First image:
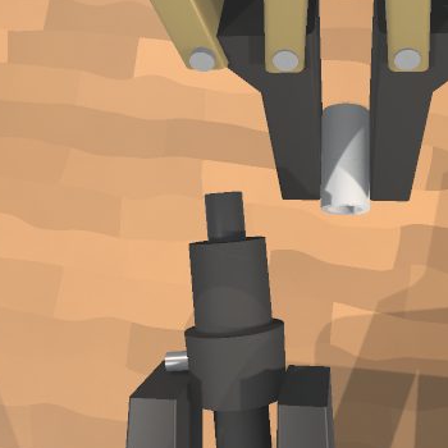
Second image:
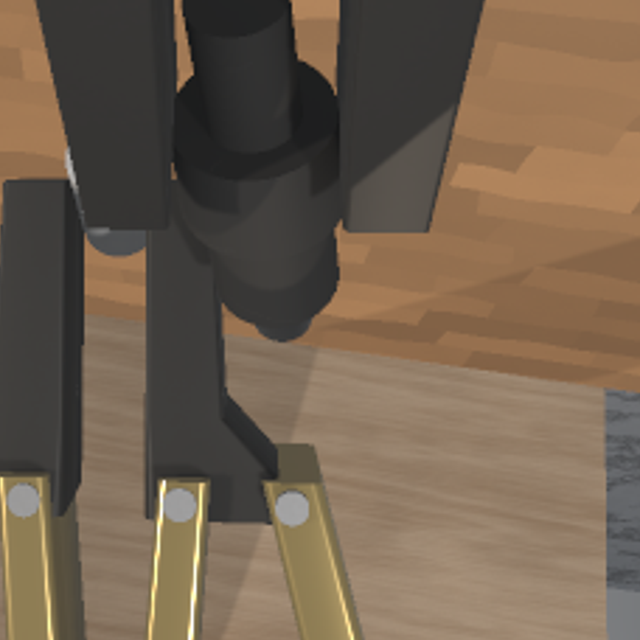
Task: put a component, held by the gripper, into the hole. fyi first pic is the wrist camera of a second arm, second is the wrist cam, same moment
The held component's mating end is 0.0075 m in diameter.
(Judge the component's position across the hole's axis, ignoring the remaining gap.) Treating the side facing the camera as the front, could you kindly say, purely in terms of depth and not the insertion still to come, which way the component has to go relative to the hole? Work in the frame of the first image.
Toward the back

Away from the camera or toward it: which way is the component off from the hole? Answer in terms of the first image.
toward

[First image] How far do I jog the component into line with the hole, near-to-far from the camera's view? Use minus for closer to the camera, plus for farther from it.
+21 mm

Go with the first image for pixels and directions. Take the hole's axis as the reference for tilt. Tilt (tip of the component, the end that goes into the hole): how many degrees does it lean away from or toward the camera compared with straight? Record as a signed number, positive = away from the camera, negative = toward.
-15°

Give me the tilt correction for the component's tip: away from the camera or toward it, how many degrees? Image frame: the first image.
Away from the camera, 15°

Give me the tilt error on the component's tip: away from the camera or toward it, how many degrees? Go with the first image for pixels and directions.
Toward the camera, 15°

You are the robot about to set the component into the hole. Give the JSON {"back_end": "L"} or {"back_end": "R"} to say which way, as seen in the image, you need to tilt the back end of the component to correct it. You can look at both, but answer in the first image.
{"back_end": "L"}

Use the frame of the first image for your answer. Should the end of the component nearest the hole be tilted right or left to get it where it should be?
right

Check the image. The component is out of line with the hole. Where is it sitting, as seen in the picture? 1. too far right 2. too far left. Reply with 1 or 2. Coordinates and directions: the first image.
2

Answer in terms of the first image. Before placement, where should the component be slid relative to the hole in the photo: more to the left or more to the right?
It should be slid more to the right.
